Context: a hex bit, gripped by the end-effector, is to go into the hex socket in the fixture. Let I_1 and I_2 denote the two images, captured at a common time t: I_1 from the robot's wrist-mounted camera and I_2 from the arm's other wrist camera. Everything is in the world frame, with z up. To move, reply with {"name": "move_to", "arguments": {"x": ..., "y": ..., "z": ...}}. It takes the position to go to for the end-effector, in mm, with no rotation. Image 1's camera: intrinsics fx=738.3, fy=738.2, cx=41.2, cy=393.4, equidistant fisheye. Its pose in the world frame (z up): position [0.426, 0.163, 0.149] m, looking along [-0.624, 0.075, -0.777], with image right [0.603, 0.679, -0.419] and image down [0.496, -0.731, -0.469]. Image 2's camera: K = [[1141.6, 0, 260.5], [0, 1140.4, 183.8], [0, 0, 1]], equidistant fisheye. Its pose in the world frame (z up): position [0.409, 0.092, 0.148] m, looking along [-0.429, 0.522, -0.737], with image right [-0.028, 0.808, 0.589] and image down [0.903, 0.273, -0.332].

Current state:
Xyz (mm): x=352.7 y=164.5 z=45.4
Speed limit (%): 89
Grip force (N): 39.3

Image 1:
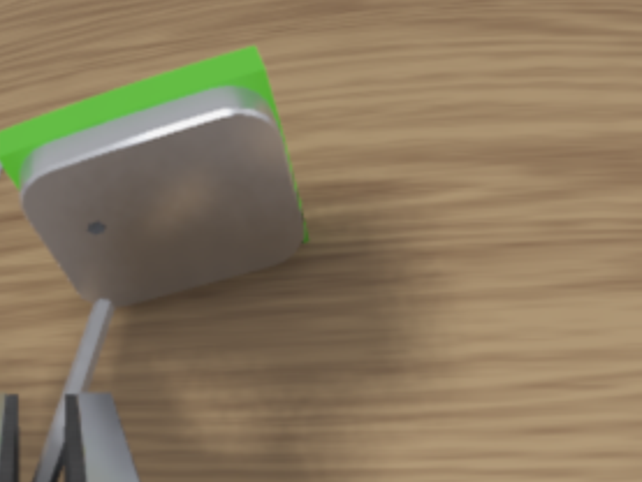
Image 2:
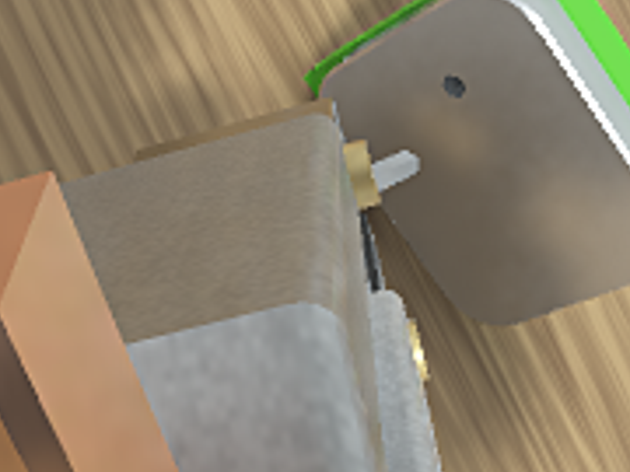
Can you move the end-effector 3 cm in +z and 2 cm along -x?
{"name": "move_to", "arguments": {"x": 332.7, "y": 164.5, "z": 75.4}}

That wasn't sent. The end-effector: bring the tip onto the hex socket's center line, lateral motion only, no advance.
{"name": "move_to", "arguments": {"x": 351.5, "y": 163.1, "z": 40.7}}
